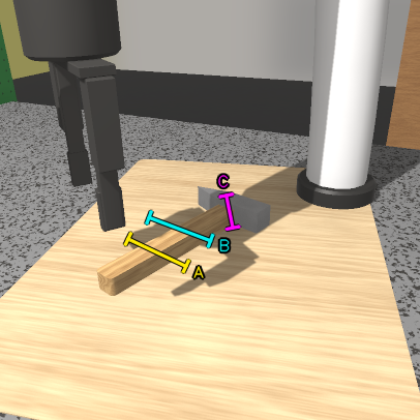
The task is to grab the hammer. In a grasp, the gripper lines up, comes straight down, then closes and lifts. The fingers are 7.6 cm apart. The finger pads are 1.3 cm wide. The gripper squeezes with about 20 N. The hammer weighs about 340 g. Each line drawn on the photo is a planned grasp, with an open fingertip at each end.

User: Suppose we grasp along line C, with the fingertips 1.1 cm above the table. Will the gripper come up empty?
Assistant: No.
